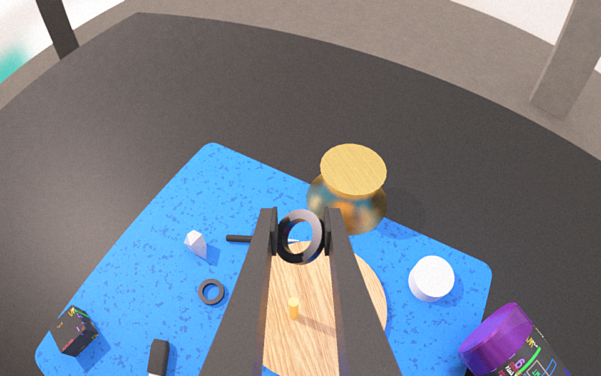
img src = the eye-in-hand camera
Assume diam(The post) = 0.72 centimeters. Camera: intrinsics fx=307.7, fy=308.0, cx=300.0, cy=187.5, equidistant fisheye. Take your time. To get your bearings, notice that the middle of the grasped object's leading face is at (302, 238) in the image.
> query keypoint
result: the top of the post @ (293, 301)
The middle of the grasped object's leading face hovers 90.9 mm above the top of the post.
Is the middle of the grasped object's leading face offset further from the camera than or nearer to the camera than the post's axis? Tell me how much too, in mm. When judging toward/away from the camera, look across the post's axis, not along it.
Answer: 4 mm further
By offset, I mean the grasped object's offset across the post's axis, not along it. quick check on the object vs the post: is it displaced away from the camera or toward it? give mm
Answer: away from the camera, 4 mm
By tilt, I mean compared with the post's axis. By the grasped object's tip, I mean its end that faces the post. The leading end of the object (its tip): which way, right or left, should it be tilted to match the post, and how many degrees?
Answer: Left, 32°
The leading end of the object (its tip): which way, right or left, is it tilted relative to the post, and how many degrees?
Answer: Right, 32°
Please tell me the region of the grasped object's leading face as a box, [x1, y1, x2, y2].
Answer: [280, 212, 326, 265]
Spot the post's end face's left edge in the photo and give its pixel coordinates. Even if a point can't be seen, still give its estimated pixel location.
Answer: (288, 301)
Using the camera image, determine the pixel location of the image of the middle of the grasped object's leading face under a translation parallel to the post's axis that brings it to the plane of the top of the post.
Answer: (301, 296)
